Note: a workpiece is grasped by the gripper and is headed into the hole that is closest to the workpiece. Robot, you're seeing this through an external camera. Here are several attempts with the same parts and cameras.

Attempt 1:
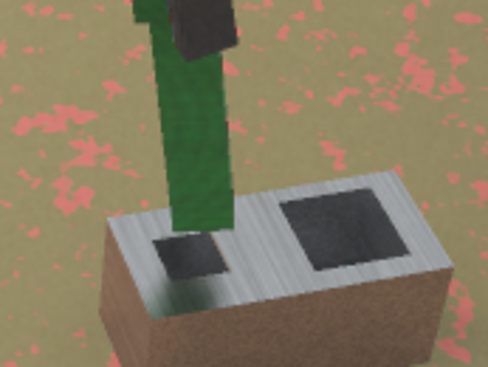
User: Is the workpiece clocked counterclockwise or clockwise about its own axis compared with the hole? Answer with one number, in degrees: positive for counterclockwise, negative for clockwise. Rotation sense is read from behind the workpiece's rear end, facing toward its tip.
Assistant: -19

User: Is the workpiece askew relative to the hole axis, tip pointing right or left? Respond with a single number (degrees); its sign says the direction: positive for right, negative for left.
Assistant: 10

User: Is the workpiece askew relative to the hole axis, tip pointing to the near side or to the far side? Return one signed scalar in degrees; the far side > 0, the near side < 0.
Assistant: -1

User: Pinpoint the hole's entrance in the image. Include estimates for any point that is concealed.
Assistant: [190, 254]

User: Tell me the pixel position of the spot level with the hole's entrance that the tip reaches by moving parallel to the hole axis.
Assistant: [198, 255]

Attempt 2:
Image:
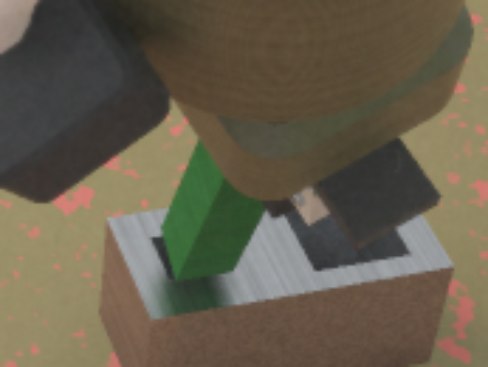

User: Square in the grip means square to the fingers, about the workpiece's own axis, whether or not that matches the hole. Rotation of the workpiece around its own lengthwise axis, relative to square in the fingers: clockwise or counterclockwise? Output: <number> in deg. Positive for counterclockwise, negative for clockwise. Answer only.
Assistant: -17

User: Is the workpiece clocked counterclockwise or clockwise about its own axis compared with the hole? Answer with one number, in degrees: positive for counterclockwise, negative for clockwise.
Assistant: -1

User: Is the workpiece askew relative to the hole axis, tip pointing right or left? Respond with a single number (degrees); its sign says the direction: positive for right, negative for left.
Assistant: -8

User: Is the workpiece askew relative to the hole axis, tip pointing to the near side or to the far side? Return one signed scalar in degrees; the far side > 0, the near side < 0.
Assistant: 20

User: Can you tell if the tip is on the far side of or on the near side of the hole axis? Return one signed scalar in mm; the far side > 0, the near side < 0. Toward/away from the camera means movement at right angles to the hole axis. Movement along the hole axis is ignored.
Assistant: -4

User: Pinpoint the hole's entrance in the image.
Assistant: [190, 254]

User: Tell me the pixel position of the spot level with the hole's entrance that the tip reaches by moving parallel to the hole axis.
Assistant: [194, 265]

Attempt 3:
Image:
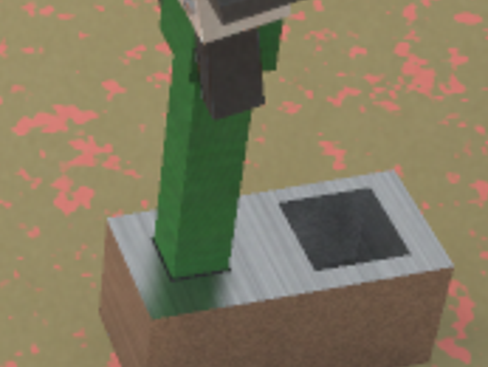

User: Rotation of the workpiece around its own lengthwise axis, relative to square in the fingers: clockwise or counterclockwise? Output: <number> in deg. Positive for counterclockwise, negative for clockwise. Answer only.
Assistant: 0

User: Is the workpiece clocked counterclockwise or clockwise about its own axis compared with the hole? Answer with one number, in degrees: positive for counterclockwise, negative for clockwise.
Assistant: 0

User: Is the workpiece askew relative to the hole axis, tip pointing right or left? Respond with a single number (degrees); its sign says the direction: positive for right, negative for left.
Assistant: 0

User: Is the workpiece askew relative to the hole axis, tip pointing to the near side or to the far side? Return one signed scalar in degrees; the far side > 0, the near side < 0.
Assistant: 0

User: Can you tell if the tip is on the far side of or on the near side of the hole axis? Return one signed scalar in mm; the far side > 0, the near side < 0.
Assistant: 0

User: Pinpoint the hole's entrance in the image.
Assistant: [190, 254]

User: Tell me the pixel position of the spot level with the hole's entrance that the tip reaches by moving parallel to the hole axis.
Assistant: [190, 254]

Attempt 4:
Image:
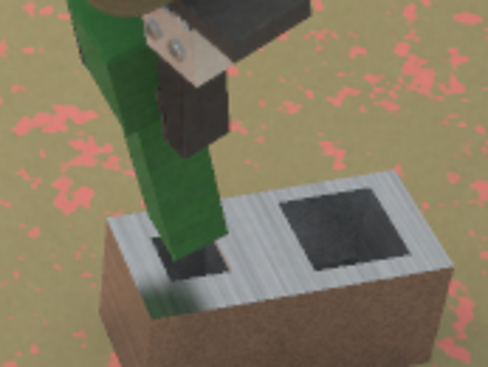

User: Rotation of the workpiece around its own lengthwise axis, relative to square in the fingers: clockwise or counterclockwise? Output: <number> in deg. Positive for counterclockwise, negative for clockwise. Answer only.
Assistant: -12

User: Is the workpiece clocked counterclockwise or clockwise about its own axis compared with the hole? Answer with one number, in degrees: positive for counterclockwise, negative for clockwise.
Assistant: 7

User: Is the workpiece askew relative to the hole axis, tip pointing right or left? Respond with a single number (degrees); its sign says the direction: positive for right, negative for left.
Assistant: 10

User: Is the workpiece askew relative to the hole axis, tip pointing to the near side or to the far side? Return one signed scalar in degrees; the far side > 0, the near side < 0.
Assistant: 19

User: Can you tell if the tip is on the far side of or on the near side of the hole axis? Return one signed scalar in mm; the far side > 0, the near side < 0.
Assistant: -3

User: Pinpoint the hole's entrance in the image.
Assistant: [190, 254]

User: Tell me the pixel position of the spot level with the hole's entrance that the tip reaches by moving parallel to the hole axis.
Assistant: [183, 261]

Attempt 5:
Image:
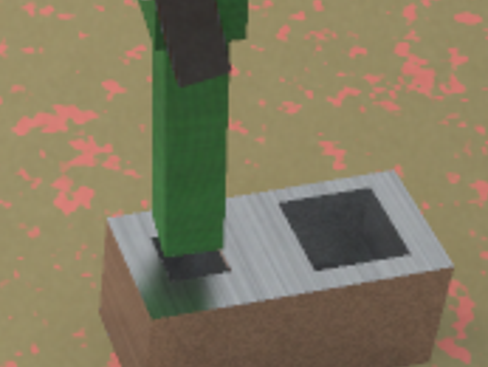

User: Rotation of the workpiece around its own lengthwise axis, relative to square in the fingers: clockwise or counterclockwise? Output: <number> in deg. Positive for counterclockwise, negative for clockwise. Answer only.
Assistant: 0

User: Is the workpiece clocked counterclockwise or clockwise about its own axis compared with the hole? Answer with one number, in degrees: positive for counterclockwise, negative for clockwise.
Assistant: -7

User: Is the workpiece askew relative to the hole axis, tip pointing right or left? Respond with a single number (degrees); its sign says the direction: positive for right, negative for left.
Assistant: 5

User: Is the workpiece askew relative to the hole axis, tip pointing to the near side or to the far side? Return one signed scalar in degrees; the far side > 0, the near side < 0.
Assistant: -2

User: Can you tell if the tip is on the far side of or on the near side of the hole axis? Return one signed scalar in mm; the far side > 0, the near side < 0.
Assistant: -1

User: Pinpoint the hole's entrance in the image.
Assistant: [190, 254]

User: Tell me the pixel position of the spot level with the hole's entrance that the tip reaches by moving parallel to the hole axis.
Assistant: [185, 255]

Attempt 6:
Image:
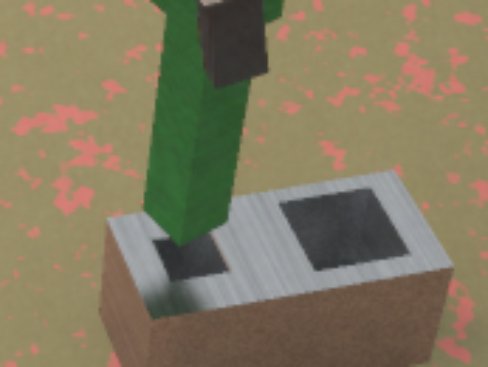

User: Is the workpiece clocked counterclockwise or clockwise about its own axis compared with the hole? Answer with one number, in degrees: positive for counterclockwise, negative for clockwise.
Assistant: 20

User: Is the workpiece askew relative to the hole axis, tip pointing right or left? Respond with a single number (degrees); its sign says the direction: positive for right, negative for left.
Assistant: -1

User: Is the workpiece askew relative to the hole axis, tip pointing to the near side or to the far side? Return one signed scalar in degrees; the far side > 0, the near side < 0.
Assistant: 2

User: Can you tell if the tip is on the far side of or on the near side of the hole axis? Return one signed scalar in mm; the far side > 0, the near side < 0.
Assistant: -3

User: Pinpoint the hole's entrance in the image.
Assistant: [190, 254]

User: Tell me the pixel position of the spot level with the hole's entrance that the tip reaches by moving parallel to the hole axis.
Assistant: [179, 260]

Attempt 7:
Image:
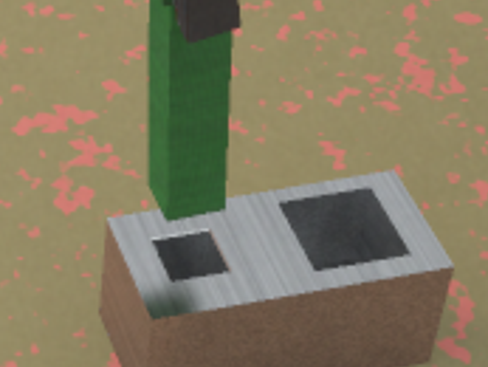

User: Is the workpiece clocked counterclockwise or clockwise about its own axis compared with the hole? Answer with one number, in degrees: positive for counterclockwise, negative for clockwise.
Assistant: 0

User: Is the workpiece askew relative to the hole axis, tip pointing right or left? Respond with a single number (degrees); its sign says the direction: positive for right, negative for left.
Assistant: 4

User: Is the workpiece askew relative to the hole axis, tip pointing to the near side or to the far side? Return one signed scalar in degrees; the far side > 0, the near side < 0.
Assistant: -2

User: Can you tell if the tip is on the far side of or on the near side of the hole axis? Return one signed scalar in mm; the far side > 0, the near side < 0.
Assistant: -1

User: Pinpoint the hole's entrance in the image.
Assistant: [190, 254]

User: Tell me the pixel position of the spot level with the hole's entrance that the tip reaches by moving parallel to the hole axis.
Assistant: [179, 255]

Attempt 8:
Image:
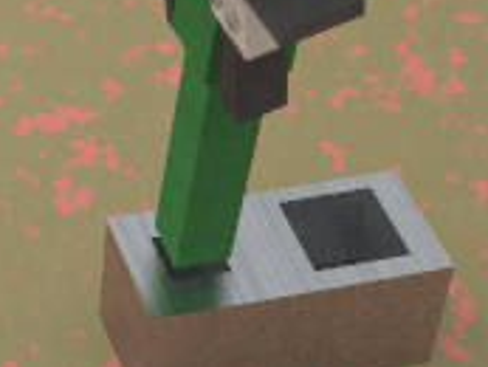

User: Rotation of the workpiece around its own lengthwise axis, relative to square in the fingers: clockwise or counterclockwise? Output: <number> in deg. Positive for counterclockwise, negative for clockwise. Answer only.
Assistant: -5

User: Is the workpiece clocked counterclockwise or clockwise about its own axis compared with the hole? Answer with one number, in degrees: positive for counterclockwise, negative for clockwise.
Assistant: 2

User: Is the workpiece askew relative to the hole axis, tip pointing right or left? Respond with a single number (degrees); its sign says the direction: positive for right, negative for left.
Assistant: -3

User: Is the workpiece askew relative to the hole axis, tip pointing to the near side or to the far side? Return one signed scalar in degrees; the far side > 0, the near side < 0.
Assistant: 3

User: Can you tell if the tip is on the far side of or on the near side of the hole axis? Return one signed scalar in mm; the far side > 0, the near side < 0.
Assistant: 0

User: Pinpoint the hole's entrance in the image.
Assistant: [190, 254]

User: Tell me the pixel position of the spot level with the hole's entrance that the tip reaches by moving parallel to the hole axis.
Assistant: [190, 254]
